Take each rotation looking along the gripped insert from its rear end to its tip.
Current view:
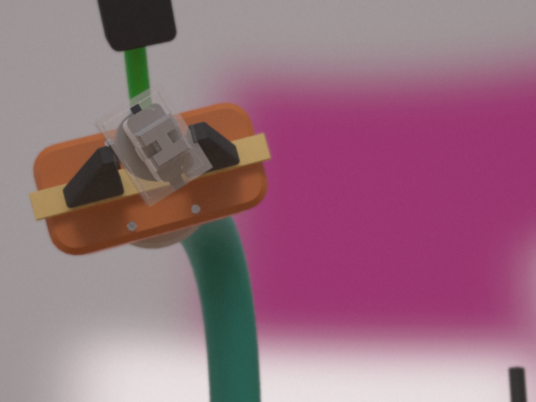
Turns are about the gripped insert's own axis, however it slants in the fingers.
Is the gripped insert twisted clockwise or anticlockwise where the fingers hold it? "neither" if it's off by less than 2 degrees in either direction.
clockwise
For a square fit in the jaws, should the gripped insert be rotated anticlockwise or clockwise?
anticlockwise
